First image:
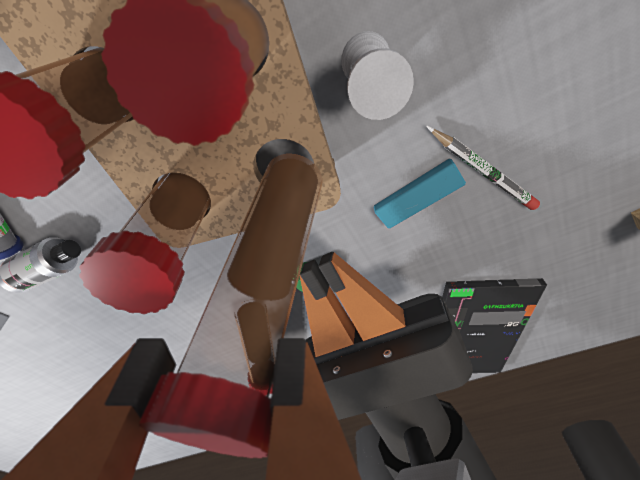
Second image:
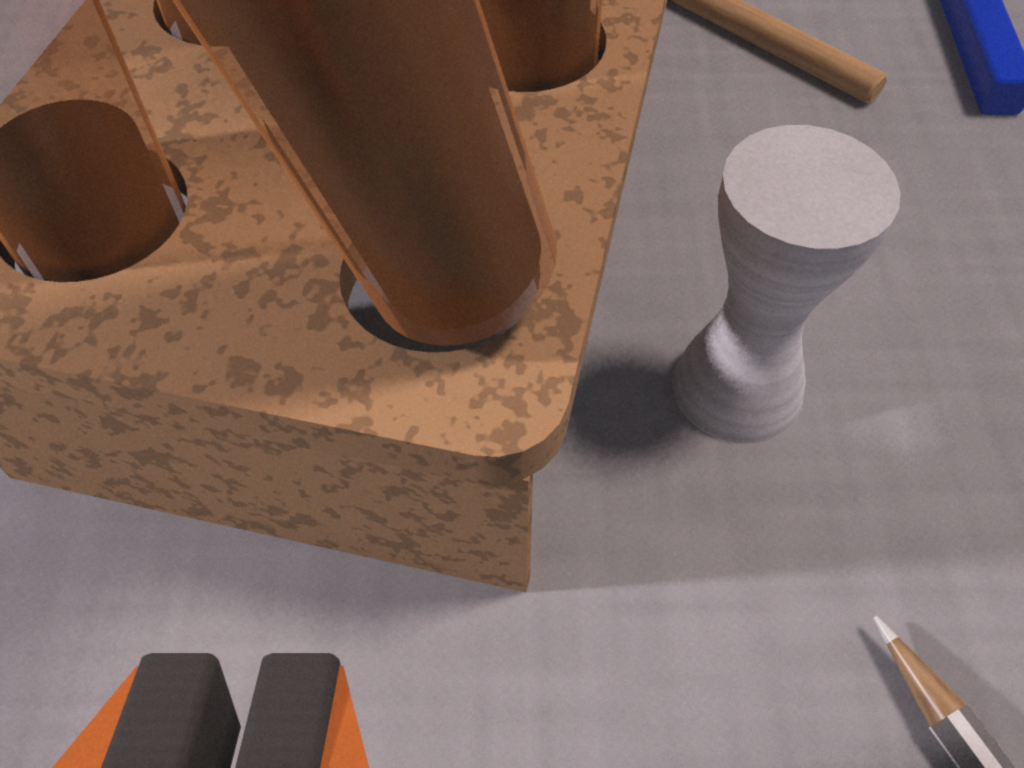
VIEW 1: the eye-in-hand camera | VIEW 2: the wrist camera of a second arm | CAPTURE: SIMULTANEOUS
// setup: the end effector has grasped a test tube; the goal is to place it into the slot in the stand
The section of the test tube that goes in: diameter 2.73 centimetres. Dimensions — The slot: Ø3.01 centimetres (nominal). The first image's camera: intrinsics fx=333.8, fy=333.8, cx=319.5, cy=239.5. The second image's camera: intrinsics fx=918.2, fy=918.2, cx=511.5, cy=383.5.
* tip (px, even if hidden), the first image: [294, 176]
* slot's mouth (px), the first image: [284, 168]
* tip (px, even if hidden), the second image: [464, 266]
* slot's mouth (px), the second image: [440, 271]
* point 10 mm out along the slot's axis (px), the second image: [435, 224]
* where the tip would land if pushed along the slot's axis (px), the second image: [466, 292]
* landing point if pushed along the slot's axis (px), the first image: [295, 171]
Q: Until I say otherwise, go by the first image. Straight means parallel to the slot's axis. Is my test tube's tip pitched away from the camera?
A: No.
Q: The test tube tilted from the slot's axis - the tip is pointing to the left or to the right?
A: right
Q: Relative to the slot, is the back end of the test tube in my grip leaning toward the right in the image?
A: No
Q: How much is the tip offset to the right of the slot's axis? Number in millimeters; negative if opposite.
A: 5.7
